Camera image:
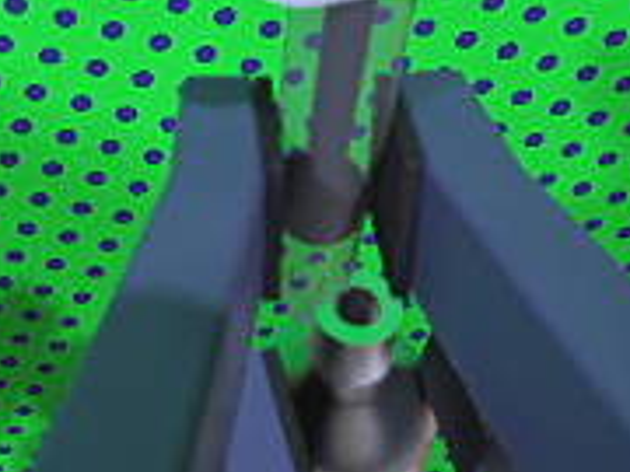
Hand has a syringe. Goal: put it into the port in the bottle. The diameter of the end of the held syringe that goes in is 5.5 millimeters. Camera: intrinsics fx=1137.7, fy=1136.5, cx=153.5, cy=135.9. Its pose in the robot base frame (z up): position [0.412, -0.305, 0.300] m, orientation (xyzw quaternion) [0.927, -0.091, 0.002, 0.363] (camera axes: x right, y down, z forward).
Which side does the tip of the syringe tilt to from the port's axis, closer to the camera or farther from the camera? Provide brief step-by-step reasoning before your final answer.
If it were straight, the syringe would be seen about 32° from end-on
It's seen about 27° from end-on
Its tail end leans 32 - 27 = 5° closer to the camera, so its tip points farther from the camera
Answer: Farther
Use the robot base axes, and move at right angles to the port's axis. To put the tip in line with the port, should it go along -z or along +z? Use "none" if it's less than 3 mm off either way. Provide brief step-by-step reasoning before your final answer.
Move right ≈ 9.0 mm, along [0.94, -0.16, 0.30]
Move farther from the camera ≈ 3.4 mm, along [0.31, 0.07, -0.95]
z: 9.0 × 0.3 + 3.4 × -0.95 = -0.5 mm
Answer: none
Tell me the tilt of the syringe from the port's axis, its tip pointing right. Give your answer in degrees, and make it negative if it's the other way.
-1
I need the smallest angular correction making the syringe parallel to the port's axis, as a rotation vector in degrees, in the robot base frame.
[-5, 1, 0]
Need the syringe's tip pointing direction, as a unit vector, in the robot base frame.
[-0.12, -0.97, -0.21]
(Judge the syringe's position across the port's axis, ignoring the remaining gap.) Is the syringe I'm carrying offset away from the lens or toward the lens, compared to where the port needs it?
It's offset toward the lens.
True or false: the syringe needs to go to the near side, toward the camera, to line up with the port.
False
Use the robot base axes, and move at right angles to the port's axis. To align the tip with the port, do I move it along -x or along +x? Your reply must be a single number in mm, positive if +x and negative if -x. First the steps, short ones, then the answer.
Move right ≈ 9.0 mm, along [0.94, -0.16, 0.30]
Move farther from the camera ≈ 3.4 mm, along [0.31, 0.07, -0.95]
x: 9.0 × 0.94 + 3.4 × 0.31 = 9.5 mm
Answer: 9.5
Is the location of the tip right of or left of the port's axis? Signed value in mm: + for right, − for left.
-9.0
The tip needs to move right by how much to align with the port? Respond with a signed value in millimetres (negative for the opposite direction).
9.0
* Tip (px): [300, 312]
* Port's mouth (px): [357, 306]
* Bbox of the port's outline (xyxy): [333, 286, 381, 327]
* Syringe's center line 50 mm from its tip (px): [329, 138]
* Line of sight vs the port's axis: 33°
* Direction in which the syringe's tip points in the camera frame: [0.03, 0.58, 0.81]
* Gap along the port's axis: 0.4 mm
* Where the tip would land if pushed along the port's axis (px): [300, 313]
